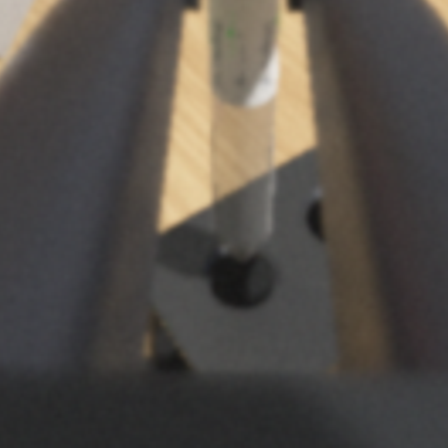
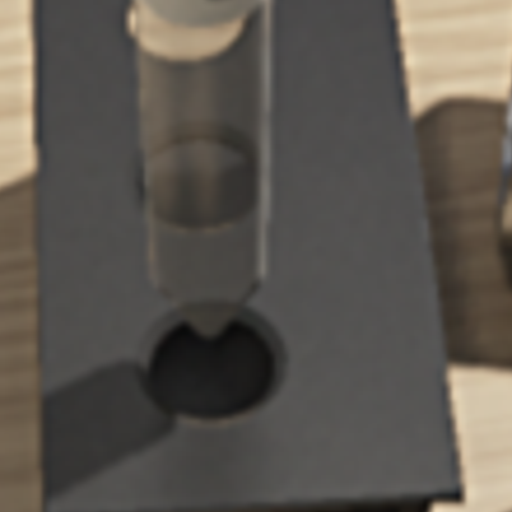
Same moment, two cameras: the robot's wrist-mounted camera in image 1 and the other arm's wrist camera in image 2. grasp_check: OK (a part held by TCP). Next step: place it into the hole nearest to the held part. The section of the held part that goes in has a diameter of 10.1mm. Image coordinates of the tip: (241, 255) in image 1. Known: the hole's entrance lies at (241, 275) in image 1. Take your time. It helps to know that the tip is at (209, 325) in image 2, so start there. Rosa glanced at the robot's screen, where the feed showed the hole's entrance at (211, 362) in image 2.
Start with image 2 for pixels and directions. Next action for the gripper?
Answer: It's lined up and straight, so guide it straight in.
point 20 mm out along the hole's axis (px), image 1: (241, 205)
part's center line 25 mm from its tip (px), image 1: (242, 163)
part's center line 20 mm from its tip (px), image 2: (206, 186)
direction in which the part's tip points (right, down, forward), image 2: [0.06, 0.48, 0.88]
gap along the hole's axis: 6 mm
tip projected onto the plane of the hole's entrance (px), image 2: (210, 361)
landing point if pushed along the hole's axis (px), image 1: (241, 274)
